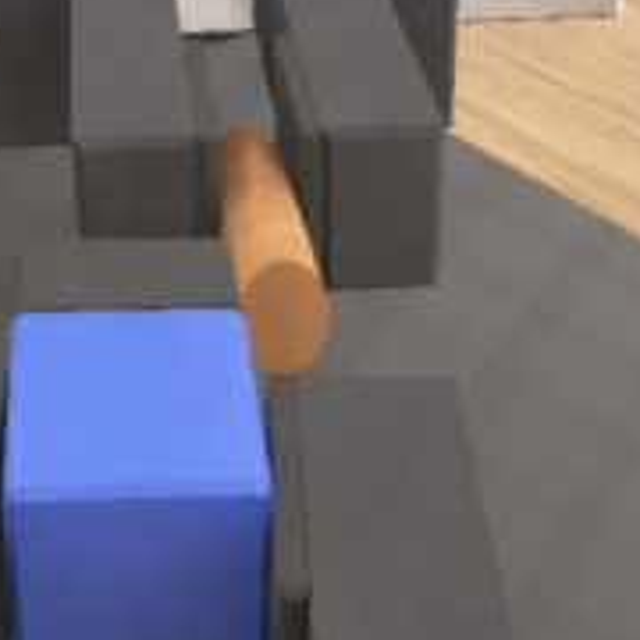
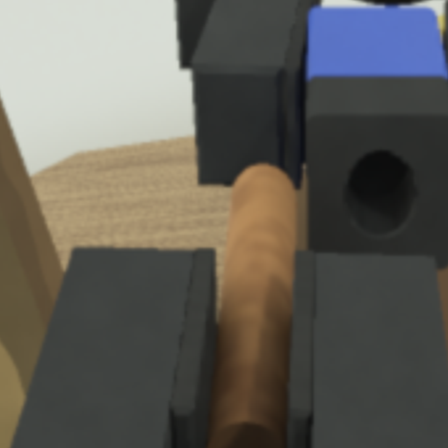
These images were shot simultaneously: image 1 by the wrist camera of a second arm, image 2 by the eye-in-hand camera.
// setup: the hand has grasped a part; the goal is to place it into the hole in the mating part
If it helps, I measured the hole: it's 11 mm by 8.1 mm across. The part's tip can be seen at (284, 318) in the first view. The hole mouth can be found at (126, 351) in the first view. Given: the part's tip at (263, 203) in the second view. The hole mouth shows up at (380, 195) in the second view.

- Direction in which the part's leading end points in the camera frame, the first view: [0.09, 0.45, -0.89]
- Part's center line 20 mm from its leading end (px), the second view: (256, 309)
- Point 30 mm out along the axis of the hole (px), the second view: (390, 329)
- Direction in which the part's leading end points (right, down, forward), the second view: [-0.02, -0.64, 0.76]
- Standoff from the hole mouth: 3.9 mm
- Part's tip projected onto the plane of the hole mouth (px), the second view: (265, 188)
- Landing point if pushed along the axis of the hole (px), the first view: (289, 339)
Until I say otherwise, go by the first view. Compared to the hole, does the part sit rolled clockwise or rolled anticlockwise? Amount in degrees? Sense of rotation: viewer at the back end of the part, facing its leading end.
1.4 deg clockwise
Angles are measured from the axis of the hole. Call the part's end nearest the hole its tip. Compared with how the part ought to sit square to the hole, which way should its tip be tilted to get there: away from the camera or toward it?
Away from the camera
